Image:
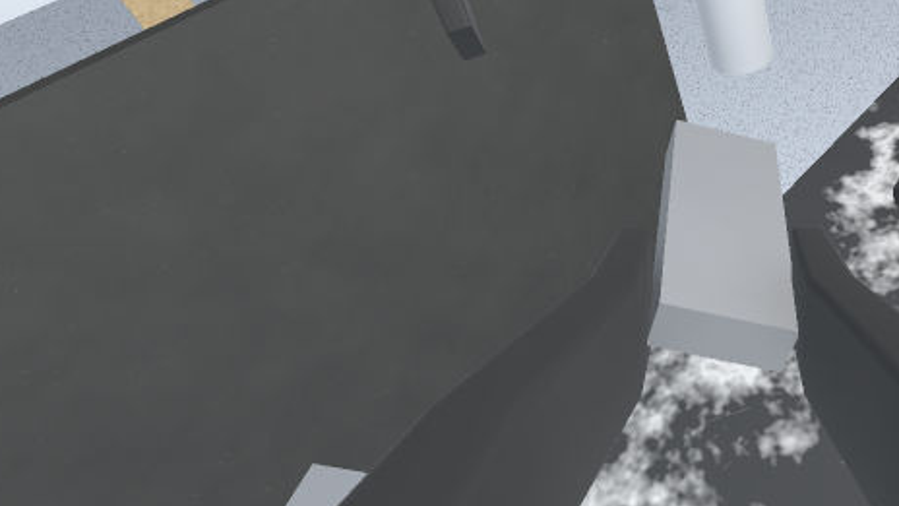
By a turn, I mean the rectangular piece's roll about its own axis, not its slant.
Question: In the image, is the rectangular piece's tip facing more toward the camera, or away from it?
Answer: away
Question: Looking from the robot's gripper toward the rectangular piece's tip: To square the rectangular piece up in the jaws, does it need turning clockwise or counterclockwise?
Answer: counterclockwise
